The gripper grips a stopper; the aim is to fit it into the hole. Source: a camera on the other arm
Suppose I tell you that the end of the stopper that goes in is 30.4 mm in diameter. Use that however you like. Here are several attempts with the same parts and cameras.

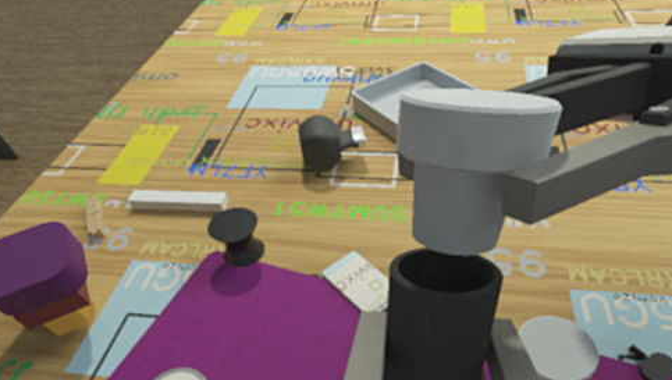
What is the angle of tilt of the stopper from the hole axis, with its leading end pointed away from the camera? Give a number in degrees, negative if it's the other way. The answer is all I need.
+1
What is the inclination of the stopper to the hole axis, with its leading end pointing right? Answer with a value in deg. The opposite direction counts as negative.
-2

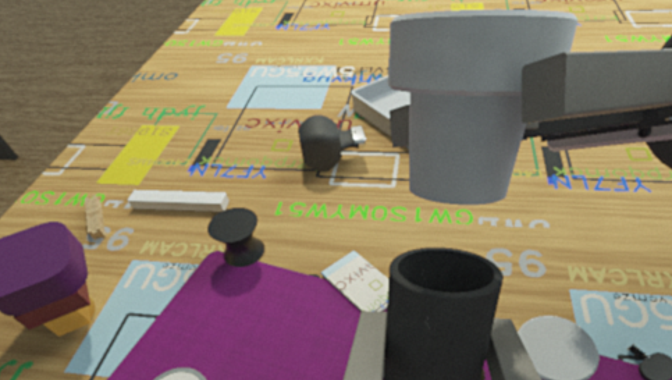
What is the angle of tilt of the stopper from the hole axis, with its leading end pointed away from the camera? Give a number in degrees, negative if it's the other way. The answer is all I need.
0
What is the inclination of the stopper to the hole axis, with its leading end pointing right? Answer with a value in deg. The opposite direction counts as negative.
0

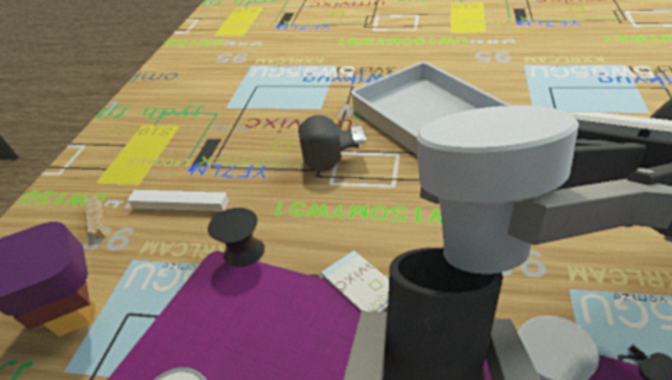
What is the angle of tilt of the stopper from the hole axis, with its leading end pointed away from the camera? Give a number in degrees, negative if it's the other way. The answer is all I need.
+7
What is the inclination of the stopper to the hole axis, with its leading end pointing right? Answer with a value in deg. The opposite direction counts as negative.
+7

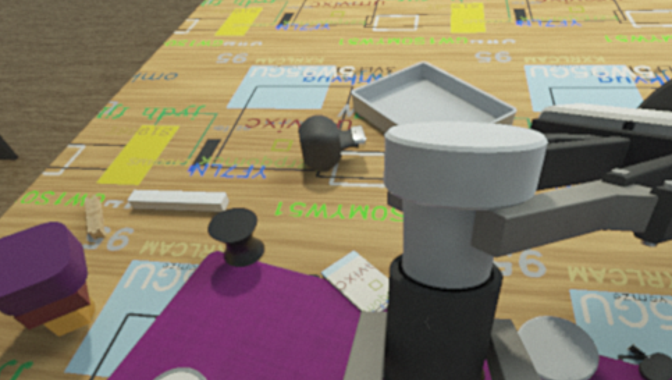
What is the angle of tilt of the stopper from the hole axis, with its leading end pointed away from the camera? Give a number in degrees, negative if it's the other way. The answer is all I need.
0
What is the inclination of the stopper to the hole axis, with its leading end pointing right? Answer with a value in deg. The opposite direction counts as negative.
0

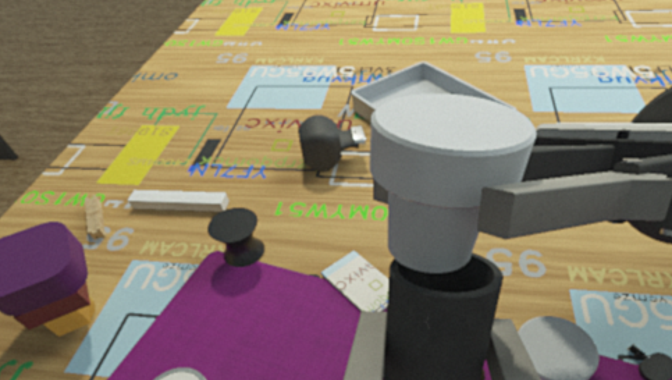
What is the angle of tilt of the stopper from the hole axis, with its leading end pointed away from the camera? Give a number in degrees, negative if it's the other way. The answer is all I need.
+11
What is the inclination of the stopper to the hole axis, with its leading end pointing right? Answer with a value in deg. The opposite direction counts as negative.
-4

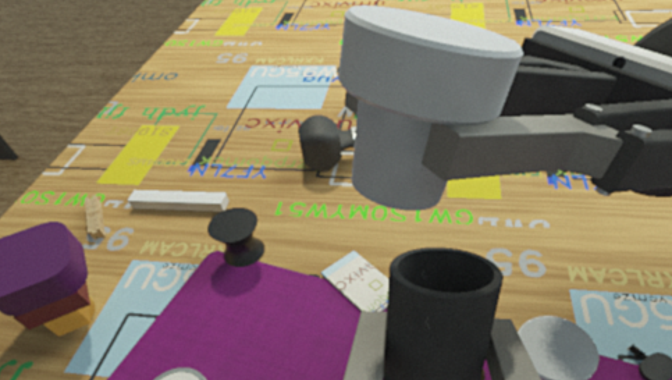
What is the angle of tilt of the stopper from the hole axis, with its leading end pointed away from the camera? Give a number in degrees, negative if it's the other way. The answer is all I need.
+9
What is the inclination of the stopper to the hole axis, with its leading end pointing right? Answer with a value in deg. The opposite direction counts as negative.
-11

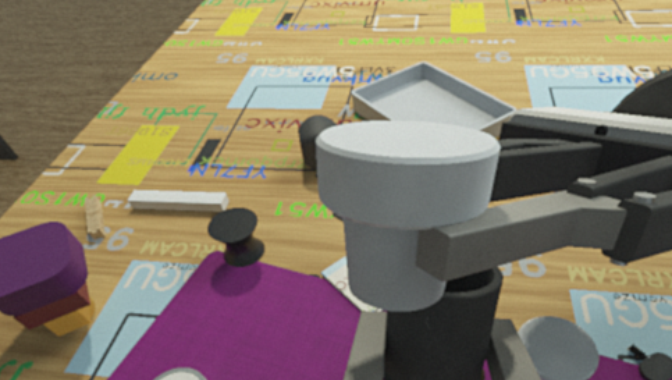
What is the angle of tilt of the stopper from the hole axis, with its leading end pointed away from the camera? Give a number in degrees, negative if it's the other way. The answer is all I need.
+2
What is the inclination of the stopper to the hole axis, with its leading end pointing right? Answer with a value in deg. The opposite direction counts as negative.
-1

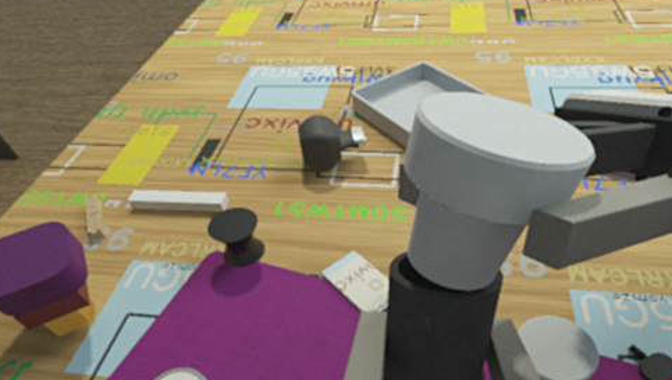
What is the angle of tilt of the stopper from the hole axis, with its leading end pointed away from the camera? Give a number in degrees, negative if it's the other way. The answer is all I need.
+10
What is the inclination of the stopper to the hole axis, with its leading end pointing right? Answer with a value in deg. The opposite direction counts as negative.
-11
